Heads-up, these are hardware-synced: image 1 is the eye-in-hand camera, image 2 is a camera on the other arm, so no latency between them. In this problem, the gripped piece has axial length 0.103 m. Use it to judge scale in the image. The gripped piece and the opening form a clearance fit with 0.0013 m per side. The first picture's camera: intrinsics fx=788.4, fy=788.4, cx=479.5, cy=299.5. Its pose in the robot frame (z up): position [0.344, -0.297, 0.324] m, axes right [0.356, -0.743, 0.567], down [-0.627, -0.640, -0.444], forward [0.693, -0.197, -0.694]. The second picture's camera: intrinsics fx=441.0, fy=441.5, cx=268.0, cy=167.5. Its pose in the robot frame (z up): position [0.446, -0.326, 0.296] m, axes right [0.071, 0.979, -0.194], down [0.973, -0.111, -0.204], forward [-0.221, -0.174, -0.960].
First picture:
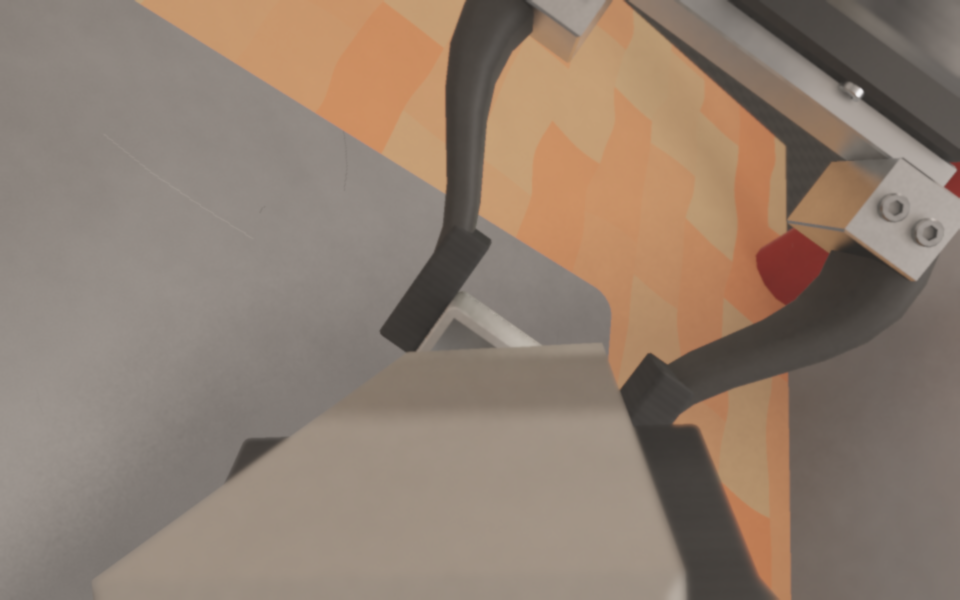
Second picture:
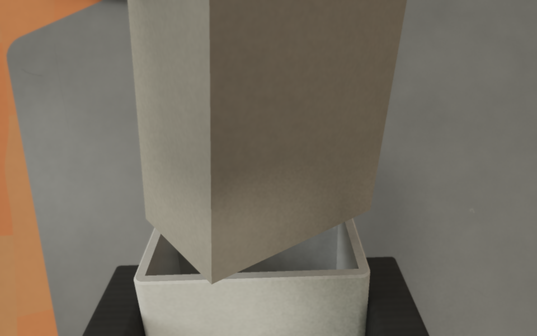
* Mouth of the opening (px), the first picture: (499, 423)
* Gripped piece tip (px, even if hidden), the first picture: (507, 403)
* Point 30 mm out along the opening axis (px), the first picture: (496, 476)
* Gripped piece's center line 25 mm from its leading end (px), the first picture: (495, 436)
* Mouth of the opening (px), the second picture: (253, 234)
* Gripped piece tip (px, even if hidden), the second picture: (262, 219)
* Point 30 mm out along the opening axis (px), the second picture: (244, 93)
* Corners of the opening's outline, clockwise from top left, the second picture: (170, 207), (338, 201), (358, 268), (144, 275)
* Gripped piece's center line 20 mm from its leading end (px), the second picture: (267, 119)
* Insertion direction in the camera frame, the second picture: [0.04, 0.90, 0.43]
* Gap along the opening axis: 7.2 mm
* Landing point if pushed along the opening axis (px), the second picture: (263, 250)
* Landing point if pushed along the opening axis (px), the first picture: (507, 394)

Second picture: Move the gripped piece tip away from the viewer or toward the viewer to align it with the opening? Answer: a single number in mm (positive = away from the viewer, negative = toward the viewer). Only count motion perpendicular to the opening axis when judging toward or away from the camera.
5.9

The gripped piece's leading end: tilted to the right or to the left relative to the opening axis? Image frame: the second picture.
Left

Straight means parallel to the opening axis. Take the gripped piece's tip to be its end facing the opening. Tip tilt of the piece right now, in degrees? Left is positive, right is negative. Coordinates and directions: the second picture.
+5°

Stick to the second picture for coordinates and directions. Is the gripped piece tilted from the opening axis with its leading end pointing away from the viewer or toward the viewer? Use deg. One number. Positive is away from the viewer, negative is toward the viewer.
1

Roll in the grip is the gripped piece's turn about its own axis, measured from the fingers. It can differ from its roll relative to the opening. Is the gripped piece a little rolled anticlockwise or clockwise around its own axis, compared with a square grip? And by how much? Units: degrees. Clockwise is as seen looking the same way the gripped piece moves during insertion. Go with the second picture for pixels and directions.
1° anticlockwise

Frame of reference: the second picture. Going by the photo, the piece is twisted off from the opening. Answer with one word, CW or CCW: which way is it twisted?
CCW
